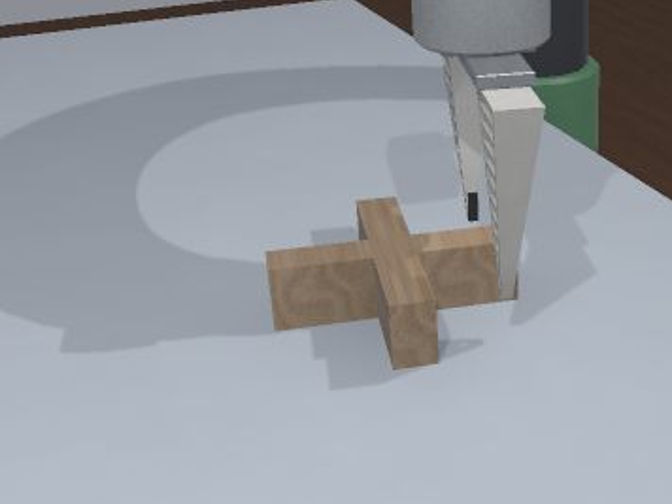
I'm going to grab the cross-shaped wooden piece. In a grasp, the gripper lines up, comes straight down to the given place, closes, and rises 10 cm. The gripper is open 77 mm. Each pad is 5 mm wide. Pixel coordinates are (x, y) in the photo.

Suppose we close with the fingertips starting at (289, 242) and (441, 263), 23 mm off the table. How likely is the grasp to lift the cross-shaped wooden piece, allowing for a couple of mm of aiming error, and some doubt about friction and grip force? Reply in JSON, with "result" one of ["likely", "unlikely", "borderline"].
{"result": "unlikely"}
